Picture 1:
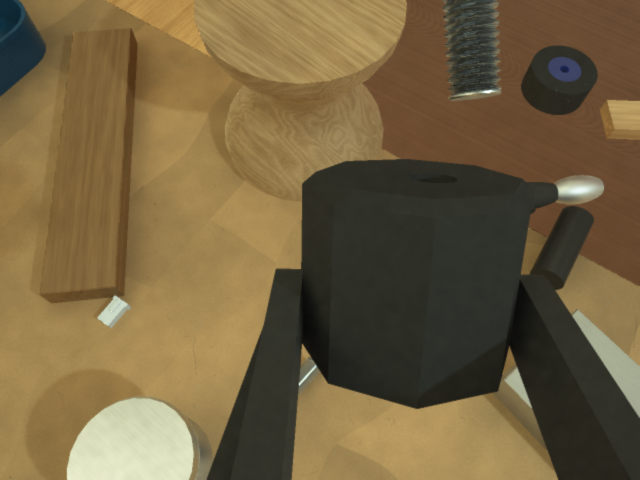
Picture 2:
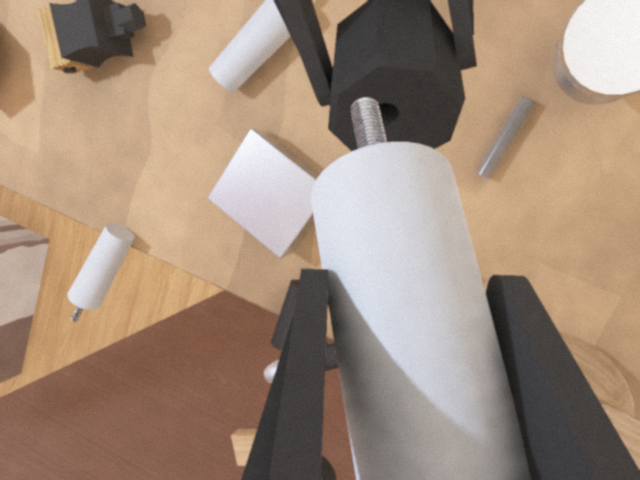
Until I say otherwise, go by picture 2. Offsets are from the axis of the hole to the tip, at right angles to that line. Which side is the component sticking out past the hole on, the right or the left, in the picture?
left
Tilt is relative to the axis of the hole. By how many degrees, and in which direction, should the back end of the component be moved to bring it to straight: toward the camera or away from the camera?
6°, toward the camera
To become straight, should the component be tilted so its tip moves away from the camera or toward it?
It should be tilted so its tip moves away from the camera.
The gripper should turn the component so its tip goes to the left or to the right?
So the tip goes to the right.
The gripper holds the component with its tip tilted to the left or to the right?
The tip is tilted to the left.
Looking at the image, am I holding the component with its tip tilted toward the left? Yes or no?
Yes
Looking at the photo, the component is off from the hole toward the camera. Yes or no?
Yes
